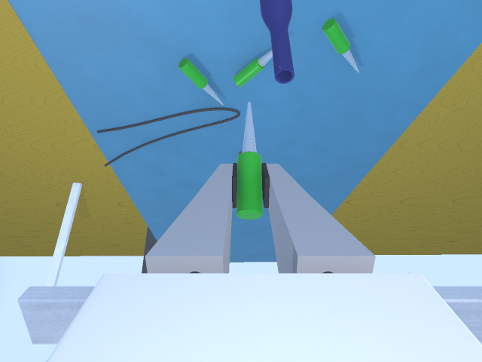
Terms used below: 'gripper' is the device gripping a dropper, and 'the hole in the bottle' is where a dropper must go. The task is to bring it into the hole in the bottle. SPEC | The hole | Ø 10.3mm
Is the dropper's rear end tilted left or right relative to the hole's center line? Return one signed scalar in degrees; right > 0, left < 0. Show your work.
Tip at (249, 102)
50 mm back along its center line: (249, 165)
If it were straight, that would be at (251, 164)
The difference has a component of 2.6 px left
At about 1.6 px/mm, that's 2.6 / 1.6 = 1.6 mm
Its rear end leans asin(1.6 / 50) = 2° that way, so its tip points right
=> -2

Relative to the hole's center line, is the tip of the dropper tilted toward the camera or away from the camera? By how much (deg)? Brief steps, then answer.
If it were straight, the dropper would be seen about 48° from end-on
It's seen about 49° from end-on
Its rear end leans 49 - 48 = 1° away from the camera, so its tip points toward the camera
=> 1° toward

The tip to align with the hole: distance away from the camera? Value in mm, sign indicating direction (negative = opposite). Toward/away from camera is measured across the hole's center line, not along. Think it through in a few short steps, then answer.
Tip at (249, 102), hole at (284, 76)
Gap along the axis ≈ 11.2 mm
Pushed straight in, it lands at (248, 90)
Its miss has a component of 10.4 px away from the camera
Scale that way ≈ 1.07 px/mm
Offset = 10.4 / 1.07 = 9.7 mm
=> -9.7
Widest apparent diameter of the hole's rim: 15 px
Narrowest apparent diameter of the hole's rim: 11 px
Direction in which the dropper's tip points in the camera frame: [0.01, -0.90, 0.44]
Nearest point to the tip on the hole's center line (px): (286, 88)
